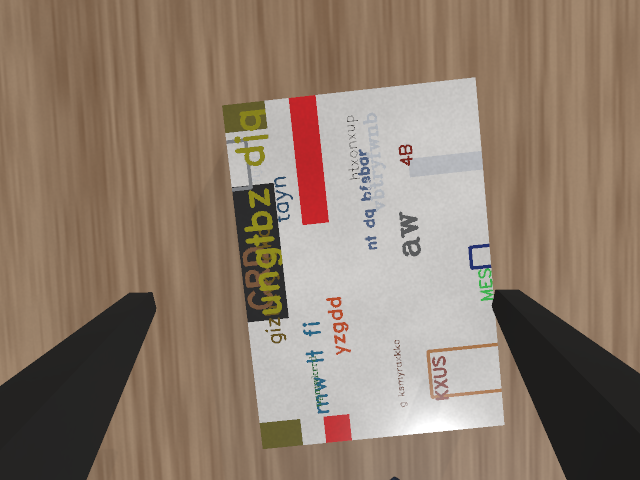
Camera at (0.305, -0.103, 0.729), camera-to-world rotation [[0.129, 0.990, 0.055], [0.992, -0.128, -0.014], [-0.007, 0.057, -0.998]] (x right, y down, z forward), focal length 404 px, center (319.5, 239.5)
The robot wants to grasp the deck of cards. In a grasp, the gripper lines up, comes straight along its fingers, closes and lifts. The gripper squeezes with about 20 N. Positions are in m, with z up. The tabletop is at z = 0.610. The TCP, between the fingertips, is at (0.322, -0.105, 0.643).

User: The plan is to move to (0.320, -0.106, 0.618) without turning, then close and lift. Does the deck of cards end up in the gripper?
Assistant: No.
